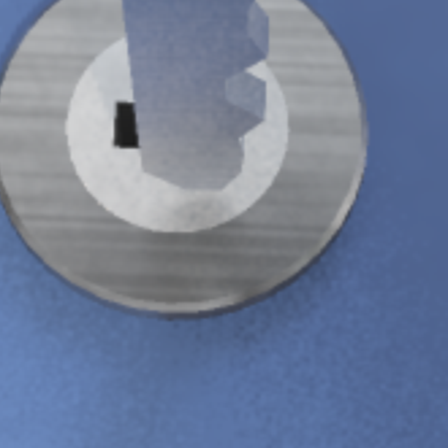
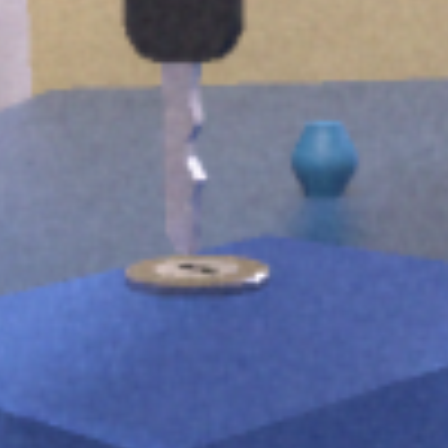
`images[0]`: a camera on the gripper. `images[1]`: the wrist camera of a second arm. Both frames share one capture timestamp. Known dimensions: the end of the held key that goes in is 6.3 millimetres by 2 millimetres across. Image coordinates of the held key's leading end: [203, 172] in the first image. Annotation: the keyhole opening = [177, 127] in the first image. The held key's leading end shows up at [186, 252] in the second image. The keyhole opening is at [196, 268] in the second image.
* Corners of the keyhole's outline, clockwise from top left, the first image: [115, 101], [242, 106], [239, 152], [112, 147]
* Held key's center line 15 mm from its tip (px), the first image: [200, 70]
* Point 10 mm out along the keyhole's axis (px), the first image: [173, 60]
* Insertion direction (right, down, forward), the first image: [0.02, 0.25, 0.97]
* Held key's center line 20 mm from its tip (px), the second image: [184, 115]
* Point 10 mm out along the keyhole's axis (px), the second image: [195, 202]
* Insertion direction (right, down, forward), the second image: [0.07, 0.98, 0.21]
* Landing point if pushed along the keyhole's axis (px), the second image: [187, 274]
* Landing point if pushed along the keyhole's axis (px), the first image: [204, 191]
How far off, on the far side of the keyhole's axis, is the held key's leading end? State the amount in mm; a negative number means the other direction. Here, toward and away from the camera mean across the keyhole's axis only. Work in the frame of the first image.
-3.8
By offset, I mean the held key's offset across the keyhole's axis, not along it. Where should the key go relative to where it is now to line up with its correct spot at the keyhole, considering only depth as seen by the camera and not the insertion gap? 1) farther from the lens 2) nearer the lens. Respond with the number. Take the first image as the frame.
1
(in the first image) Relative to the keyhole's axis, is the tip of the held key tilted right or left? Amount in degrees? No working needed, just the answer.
0°
